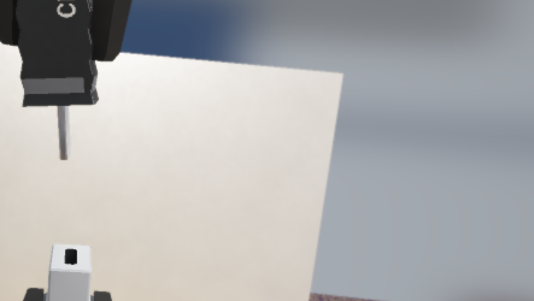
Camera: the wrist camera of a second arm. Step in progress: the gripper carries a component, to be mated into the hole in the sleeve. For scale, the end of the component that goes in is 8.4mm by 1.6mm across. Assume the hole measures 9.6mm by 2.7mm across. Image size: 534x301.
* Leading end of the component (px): (65, 157)
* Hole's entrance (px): (70, 256)
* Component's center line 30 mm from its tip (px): (57, 4)
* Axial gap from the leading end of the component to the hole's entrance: 21.5 mm
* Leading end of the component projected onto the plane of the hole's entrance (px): (60, 253)
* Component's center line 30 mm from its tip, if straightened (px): (73, 4)
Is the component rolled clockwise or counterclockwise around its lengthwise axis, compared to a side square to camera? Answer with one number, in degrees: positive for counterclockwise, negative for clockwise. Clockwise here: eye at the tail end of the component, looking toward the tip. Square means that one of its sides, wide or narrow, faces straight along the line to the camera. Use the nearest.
-6.4
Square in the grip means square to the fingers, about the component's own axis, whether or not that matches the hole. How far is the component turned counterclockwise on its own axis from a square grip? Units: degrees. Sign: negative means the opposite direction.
+23.4
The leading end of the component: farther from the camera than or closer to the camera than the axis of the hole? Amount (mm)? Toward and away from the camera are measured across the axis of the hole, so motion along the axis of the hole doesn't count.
Farther, 1.6 mm
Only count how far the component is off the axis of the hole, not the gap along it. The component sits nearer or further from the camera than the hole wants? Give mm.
Further, 1.6 mm.
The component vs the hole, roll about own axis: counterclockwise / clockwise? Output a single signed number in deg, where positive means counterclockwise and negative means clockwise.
-4.3
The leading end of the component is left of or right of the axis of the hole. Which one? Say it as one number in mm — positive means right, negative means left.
-2.3
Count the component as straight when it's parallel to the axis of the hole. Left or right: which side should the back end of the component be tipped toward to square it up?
Right
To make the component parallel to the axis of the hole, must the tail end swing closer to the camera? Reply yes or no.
Yes
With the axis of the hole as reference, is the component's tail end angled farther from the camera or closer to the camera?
Farther
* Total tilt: 6.7°
